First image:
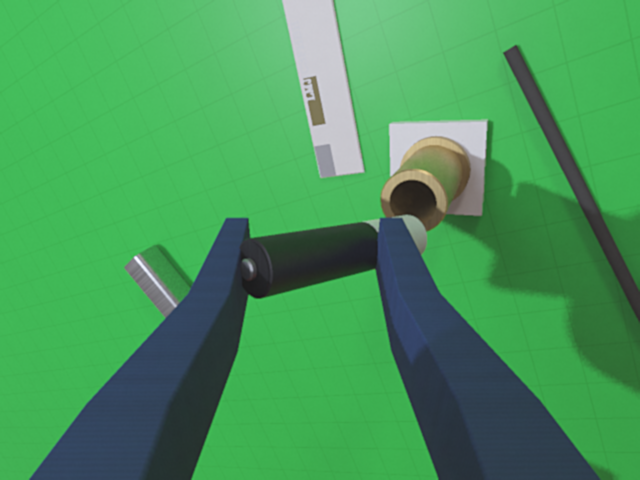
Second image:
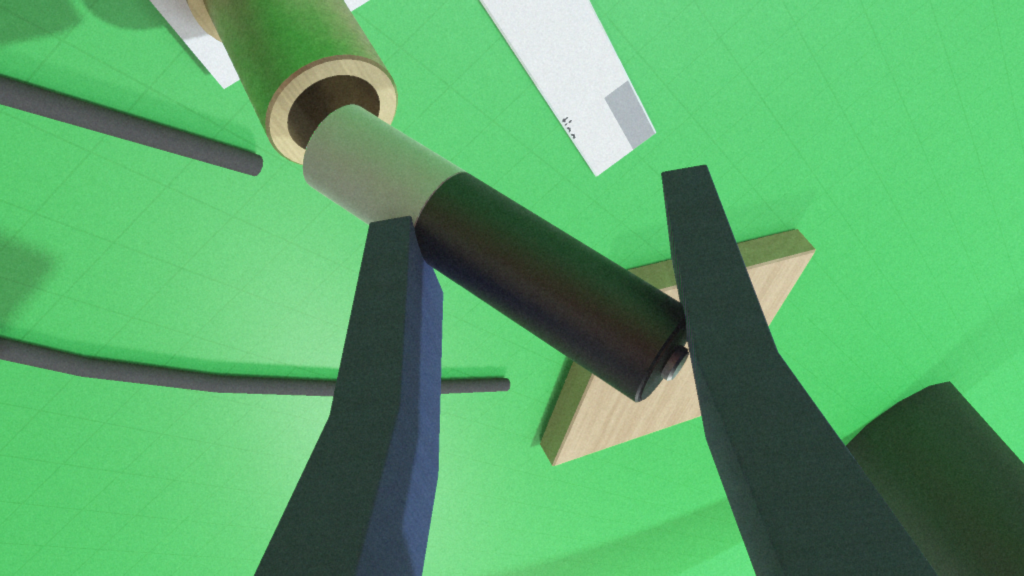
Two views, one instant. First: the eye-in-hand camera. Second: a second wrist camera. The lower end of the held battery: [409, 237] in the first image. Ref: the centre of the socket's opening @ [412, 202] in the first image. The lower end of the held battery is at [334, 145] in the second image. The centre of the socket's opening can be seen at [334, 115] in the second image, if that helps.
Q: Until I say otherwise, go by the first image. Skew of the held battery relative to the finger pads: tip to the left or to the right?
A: right
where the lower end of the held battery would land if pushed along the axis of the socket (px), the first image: [417, 222]

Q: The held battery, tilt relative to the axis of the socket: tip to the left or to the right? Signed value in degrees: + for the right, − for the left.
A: 25
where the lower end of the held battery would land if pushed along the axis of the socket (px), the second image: [305, 93]

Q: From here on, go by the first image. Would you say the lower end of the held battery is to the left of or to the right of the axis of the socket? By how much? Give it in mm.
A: right, 1.7 mm

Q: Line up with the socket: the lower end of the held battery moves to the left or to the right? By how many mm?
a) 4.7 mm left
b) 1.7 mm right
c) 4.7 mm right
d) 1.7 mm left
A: d
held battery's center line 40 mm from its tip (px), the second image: [634, 337]
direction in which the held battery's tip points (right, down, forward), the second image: [-0.79, -0.52, 0.32]
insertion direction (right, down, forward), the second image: [-0.44, -0.71, 0.54]

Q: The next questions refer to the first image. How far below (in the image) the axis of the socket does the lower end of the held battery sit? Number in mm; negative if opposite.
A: 5.1

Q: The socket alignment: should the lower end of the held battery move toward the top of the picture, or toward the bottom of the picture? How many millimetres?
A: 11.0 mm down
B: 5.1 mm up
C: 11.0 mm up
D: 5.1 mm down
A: B
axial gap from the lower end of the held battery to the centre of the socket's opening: 9.8 mm
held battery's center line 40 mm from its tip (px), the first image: [270, 265]
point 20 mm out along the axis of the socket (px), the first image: [392, 231]

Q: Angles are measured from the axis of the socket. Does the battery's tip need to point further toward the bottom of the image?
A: No

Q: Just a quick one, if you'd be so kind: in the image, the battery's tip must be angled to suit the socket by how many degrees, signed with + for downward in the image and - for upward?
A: -9°
